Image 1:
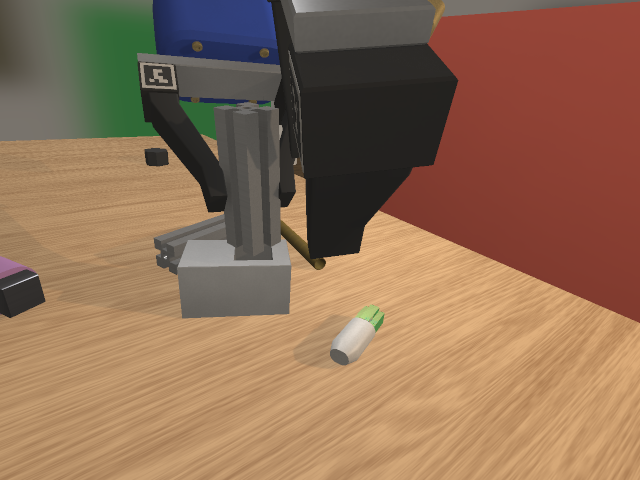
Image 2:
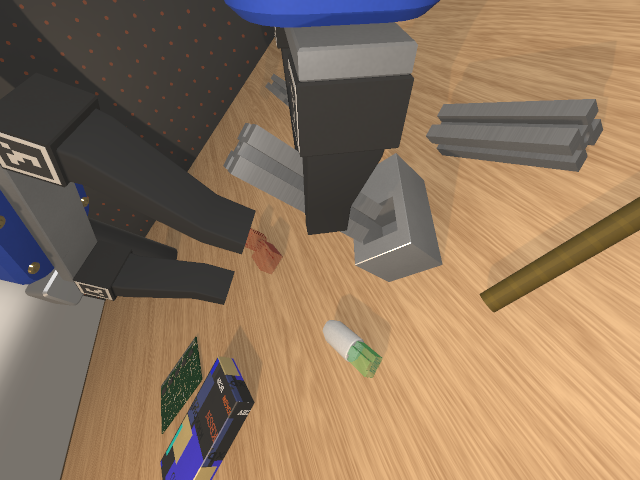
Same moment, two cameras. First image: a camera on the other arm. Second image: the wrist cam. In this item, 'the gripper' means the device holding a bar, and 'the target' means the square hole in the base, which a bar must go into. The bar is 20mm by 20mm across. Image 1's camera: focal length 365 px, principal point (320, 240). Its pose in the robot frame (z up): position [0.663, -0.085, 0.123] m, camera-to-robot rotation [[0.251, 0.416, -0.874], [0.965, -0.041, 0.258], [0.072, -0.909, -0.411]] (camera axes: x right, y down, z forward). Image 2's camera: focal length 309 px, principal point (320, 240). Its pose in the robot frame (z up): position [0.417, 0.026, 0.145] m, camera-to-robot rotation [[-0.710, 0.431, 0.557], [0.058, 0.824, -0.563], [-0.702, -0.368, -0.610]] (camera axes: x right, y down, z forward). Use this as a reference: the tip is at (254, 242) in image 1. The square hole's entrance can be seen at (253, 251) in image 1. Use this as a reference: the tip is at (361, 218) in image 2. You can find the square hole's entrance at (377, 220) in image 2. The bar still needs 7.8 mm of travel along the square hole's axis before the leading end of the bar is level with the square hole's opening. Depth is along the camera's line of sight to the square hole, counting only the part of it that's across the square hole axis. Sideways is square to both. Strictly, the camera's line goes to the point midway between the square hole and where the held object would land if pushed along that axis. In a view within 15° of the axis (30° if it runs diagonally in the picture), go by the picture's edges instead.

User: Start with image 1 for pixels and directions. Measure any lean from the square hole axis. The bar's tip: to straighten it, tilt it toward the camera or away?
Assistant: Toward, by 5°.

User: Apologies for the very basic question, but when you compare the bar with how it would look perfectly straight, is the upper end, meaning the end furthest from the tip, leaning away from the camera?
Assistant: No

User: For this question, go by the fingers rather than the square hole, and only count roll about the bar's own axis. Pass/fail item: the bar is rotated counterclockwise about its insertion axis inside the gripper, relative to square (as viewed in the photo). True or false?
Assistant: True

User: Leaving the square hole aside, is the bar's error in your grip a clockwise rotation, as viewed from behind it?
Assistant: No

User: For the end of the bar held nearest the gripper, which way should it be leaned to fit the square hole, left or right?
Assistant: right

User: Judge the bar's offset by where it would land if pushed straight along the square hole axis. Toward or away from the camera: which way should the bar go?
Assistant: Away from the camera

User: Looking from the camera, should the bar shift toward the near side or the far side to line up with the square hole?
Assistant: Far side

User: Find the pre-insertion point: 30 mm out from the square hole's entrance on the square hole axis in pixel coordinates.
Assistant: (253, 199)

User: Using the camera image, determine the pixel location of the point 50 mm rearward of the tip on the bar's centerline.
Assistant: (248, 149)

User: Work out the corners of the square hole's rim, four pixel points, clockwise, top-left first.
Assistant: (235, 243), (271, 243), (273, 259), (233, 260)

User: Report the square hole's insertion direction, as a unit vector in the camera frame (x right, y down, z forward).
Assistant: [-0.07, 0.91, 0.41]

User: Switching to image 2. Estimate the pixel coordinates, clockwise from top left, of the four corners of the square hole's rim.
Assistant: (360, 212), (392, 196), (397, 230), (363, 245)

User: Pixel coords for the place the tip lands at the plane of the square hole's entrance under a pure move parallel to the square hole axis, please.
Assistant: (370, 225)

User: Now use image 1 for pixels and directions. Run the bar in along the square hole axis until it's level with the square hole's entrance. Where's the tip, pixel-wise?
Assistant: (254, 255)
